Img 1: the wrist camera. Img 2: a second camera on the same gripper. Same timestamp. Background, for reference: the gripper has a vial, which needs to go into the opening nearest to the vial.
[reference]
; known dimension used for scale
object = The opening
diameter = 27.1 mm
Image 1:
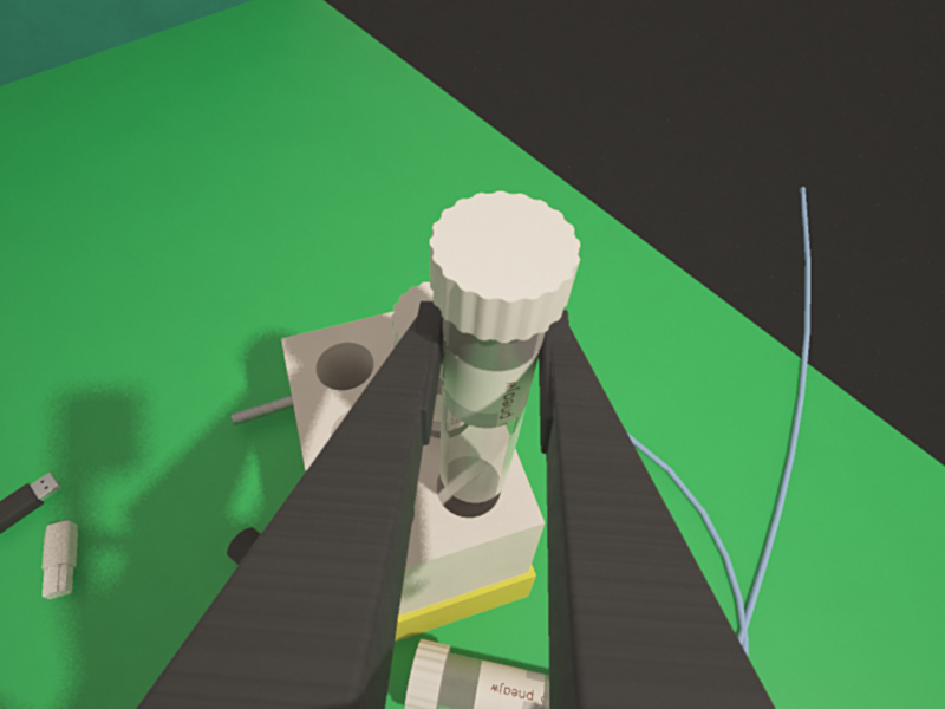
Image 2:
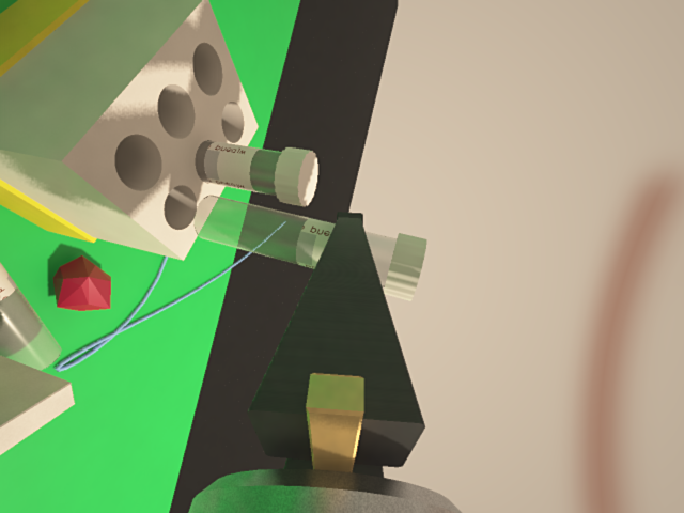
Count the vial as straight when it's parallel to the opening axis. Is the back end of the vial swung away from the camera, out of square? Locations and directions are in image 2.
Yes

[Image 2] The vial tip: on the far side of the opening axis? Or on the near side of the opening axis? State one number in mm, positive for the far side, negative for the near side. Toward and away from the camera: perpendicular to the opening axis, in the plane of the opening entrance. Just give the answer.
+1

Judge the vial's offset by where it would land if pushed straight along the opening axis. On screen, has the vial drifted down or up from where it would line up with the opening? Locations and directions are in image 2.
Down

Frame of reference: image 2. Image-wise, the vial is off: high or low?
Low

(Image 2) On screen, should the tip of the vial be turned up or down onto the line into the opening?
down

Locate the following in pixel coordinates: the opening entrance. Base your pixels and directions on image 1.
(468, 486)

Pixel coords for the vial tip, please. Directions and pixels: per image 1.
(473, 470)

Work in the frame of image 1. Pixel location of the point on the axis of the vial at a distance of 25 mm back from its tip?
(477, 442)

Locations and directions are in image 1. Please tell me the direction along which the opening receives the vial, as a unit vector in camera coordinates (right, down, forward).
[-0.01, 0.56, 0.83]

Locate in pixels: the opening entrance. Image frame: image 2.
(181, 207)

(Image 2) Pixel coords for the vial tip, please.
(207, 217)

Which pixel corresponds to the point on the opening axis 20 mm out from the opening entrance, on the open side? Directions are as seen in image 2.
(210, 214)

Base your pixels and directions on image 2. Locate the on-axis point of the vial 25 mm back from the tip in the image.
(245, 226)

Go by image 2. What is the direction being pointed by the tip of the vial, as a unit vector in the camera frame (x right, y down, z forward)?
[-0.95, -0.25, 0.18]

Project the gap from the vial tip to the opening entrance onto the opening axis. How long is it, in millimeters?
18 mm

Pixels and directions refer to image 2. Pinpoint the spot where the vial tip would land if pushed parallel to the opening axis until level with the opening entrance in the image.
(181, 211)

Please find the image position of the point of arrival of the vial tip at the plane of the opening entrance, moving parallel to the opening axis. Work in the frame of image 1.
(473, 488)

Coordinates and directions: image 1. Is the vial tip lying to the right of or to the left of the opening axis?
Right
